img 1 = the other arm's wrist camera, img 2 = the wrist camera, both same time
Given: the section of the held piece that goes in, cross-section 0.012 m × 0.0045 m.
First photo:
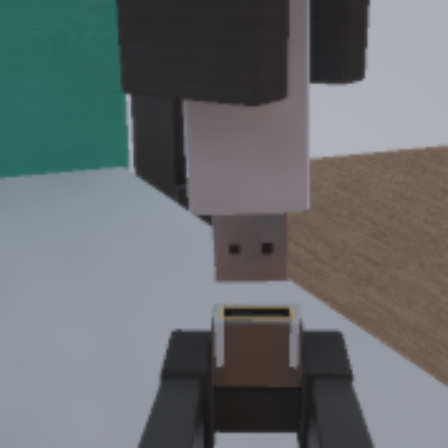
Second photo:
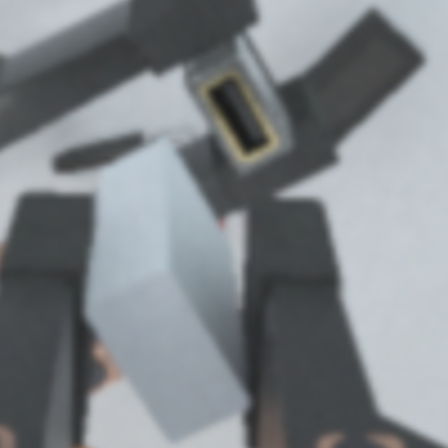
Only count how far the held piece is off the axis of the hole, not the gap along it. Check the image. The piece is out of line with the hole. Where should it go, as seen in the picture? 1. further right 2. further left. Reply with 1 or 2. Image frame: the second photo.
1

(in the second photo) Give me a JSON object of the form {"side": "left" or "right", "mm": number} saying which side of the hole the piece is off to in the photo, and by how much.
{"side": "left", "mm": 10.4}

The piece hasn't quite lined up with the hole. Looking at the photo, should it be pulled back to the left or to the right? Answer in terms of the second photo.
It should be pulled back to the right.

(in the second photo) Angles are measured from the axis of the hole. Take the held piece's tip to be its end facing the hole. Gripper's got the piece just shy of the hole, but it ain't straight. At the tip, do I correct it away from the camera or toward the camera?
Toward

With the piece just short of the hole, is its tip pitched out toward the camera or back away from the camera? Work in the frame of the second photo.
Back away from the camera

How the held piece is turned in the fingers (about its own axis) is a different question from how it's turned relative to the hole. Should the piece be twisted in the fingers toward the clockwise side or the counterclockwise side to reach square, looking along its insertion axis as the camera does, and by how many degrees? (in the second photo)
the clockwise side, 31 degrees

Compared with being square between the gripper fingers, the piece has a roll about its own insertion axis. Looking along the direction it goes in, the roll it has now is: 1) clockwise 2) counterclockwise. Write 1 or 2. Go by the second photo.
2

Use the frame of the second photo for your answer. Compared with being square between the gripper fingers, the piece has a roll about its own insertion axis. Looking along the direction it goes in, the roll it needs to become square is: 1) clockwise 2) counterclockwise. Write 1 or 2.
1

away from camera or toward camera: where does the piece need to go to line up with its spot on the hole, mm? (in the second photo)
toward camera, 4.4 mm

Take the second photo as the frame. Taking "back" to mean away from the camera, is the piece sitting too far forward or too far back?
too far back

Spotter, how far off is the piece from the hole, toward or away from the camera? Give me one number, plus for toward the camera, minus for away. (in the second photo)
-4.4 mm
